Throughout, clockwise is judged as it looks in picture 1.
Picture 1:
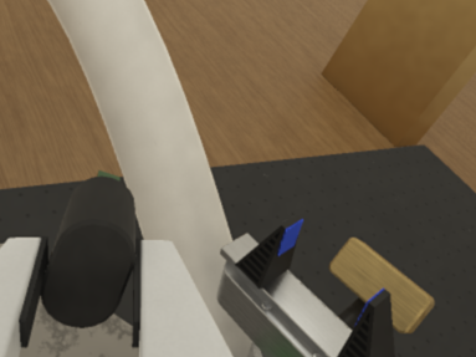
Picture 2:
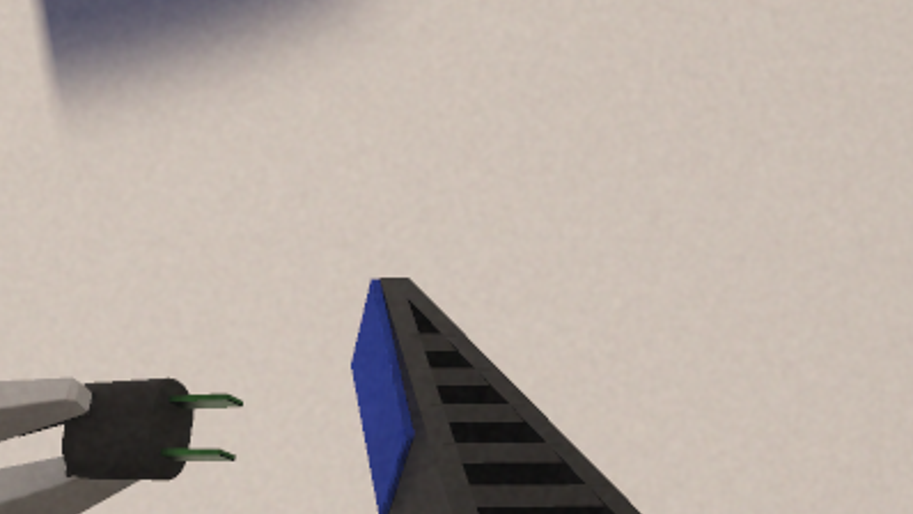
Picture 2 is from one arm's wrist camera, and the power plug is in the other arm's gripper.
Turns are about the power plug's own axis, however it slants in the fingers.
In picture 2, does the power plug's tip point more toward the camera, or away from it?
Toward
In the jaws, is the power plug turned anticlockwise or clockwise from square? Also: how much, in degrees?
18° clockwise
